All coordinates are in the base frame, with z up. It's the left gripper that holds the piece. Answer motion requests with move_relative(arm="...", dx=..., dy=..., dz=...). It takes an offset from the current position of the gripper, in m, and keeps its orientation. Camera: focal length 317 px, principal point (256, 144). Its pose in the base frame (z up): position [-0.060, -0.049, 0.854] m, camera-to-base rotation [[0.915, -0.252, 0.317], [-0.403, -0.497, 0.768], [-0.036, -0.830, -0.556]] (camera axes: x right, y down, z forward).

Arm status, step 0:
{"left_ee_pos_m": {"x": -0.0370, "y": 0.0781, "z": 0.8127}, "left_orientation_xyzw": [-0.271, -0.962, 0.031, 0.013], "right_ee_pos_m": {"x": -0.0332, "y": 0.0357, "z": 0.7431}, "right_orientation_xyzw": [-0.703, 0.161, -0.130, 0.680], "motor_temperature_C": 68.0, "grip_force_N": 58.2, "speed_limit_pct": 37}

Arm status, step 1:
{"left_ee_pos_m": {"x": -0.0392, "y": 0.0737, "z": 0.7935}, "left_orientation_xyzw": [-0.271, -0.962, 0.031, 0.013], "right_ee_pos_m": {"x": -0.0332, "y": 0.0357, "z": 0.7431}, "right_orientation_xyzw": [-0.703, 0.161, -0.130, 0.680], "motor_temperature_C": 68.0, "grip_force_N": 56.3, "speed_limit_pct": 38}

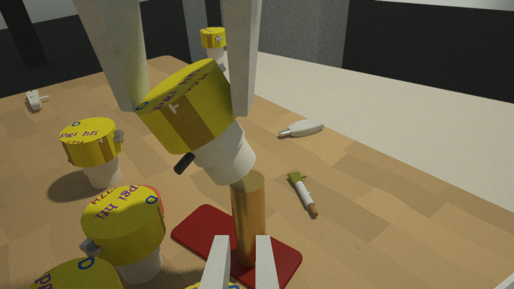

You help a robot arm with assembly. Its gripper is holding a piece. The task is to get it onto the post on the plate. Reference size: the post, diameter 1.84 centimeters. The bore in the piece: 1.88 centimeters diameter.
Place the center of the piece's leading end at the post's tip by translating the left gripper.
move_relative(arm="left", dx=0.0062, dy=0.0007, dz=-0.0112)

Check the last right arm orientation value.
[-0.703, 0.161, -0.130, 0.680]
